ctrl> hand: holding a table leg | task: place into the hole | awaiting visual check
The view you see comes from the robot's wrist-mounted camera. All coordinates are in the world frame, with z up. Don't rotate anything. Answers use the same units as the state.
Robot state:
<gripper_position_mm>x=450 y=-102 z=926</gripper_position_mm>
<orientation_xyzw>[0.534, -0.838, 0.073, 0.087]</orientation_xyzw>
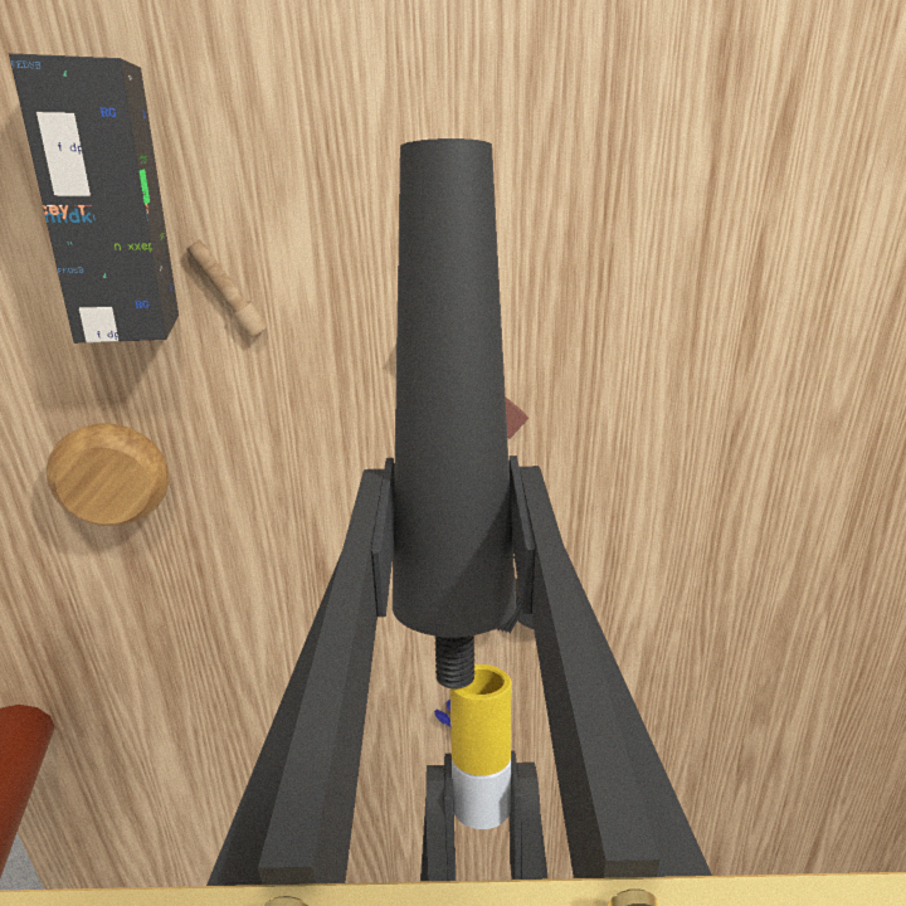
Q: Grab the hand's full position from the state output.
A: x=450 y=-102 z=926
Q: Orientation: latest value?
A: [0.534, -0.838, 0.073, 0.087]
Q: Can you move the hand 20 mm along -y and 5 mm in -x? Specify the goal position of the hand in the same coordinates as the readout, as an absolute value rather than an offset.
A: x=445 y=-122 z=926
